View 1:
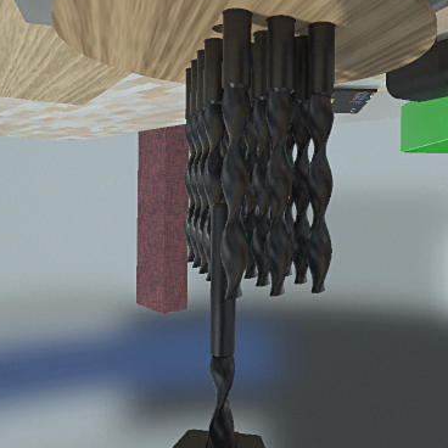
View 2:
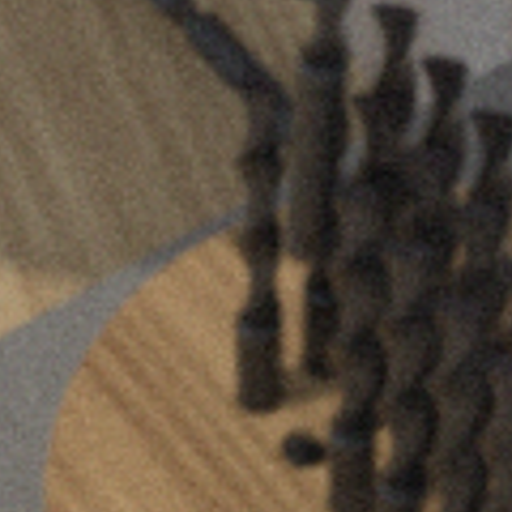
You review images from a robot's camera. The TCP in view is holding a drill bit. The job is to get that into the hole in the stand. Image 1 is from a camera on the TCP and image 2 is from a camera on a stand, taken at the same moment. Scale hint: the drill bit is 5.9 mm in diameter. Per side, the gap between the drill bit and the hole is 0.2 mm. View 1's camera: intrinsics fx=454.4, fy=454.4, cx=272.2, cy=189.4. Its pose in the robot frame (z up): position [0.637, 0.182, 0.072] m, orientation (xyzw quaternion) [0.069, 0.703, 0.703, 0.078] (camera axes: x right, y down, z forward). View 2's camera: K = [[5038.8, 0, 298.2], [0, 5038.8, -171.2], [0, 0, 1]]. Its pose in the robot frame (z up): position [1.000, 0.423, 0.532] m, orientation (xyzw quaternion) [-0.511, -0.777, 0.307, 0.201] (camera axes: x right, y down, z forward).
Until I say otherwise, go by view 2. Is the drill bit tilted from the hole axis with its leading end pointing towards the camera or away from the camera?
away
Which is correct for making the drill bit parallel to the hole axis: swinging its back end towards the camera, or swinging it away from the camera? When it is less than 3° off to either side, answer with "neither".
neither
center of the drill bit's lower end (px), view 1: [224, 203]
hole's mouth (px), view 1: [226, 29]
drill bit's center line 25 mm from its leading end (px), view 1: [222, 311]
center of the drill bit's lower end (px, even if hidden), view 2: [310, 246]
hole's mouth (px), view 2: [305, 448]
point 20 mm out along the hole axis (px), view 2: [305, 347]
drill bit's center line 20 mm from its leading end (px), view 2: [317, 140]
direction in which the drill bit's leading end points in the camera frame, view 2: [-0.04, 0.66, 0.75]
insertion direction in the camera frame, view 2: [0.00, 0.68, 0.73]
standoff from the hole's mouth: 39.7 mm
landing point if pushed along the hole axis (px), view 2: [310, 451]
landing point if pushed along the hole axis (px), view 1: [226, 30]
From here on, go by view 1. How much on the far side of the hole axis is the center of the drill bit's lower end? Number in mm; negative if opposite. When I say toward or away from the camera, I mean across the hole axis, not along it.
0.7
